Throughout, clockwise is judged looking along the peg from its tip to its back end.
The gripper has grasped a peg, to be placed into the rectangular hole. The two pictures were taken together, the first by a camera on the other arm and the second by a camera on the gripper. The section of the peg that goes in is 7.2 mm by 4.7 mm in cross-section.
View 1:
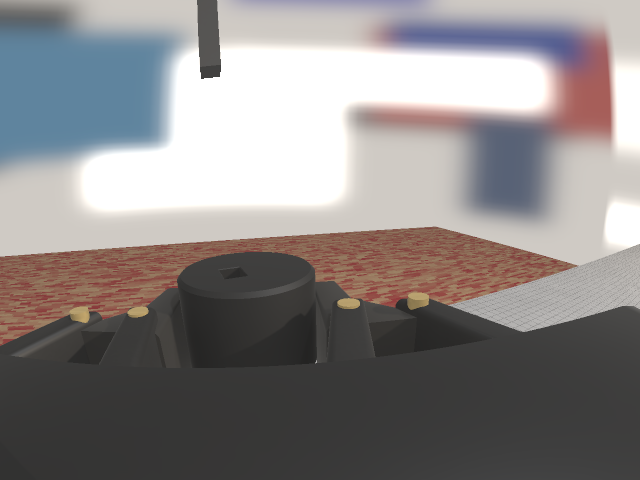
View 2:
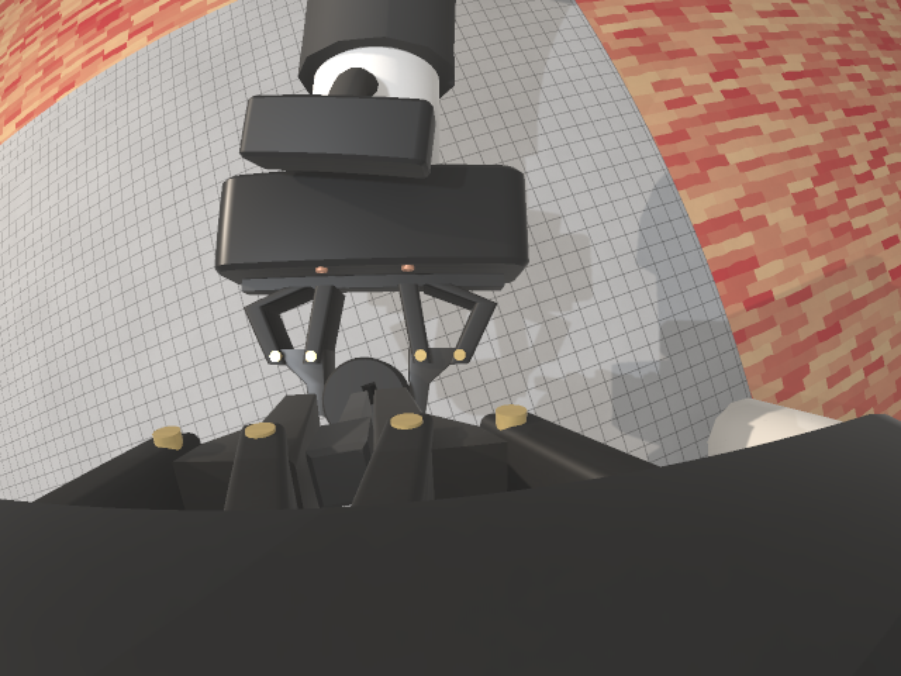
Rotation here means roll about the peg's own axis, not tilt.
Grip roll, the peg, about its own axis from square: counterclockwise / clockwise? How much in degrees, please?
Clockwise, 7°
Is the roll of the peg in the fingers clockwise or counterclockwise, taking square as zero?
Clockwise
